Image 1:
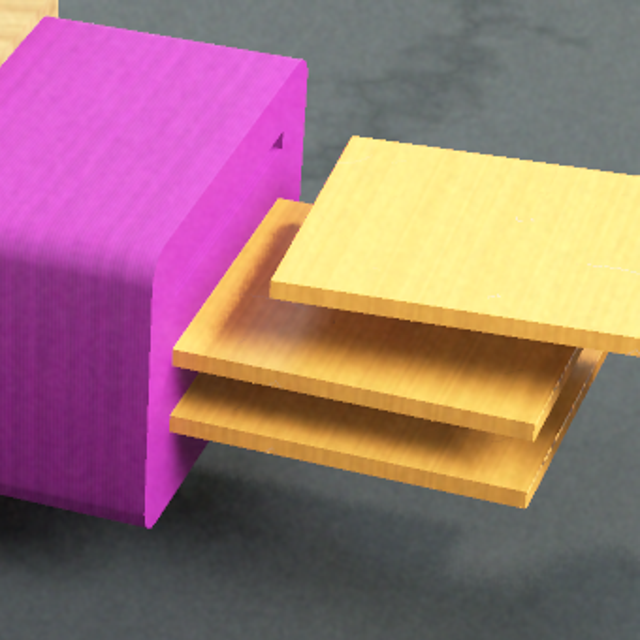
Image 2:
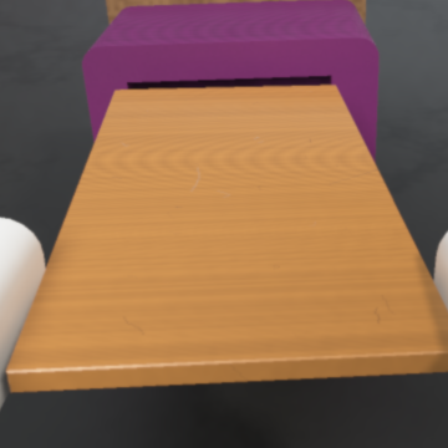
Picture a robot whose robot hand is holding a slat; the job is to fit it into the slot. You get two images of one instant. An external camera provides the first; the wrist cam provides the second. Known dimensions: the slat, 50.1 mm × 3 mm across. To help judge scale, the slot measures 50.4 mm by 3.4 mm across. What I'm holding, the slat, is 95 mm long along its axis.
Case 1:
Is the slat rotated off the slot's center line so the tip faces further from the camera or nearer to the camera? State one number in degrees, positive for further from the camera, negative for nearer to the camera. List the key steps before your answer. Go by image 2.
If it were straight, the slat would be seen about 19° from end-on
It's seen about 19° from end-on
Its back end leans 19 - 19 = 0°
=> 0
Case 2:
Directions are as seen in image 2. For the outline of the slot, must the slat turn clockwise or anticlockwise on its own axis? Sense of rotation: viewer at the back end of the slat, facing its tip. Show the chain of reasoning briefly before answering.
Across its tip, its midline runs from (116, 96) to (335, 91)
Matched to the slot, that would run from (116, 99) to (335, 87)
So it's rolled about 2° clockwise
=> Anticlockwise
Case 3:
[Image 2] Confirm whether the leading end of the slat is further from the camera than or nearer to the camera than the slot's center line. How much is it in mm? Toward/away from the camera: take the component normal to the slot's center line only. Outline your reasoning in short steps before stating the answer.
Image 2: tip at (226, 93), slot at (229, 85)
Image 1: tip at (311, 214), slot at (230, 212)
Let g be the gap along the axis, d the offset away from image 2's camera, and s the offset to the right in image 2
s ≈ -0.4 mm
In image 2 it looks 1.9 mm out along the axis: 0.32 g + 0.95 d = 1.9
In image 1 it looks 12.3 mm out along the axis: 0.96 g + 0.09 d + 0.25 s = 12.3
Solving: g = 13.1 mm, d = -2.4 mm
=> Nearer, 2.4 mm
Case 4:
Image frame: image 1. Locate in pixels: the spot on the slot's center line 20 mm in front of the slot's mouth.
(353, 235)
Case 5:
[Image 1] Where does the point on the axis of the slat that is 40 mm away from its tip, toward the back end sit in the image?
(570, 252)
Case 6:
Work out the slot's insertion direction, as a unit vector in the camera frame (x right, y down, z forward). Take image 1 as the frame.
[-0.89, -0.24, 0.38]
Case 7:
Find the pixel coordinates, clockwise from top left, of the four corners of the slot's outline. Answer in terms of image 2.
(126, 82), (331, 75), (331, 88), (128, 95)
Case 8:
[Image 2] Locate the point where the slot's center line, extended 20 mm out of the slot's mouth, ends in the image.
(225, 114)
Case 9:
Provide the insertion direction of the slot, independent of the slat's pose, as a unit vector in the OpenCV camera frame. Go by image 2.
[0.00, -0.46, 0.89]
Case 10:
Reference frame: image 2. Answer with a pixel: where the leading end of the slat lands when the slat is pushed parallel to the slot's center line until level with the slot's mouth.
(229, 76)
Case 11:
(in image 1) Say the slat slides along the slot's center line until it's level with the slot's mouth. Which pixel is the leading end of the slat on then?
(231, 199)
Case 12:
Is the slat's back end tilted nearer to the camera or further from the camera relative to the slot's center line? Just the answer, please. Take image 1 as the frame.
Further
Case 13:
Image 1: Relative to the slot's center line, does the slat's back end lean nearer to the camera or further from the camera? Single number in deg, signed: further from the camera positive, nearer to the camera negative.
+3
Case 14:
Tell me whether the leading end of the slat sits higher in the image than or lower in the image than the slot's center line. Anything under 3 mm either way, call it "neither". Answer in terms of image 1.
neither
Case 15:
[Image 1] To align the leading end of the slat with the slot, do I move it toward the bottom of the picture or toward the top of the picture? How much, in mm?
Down, 2.1 mm
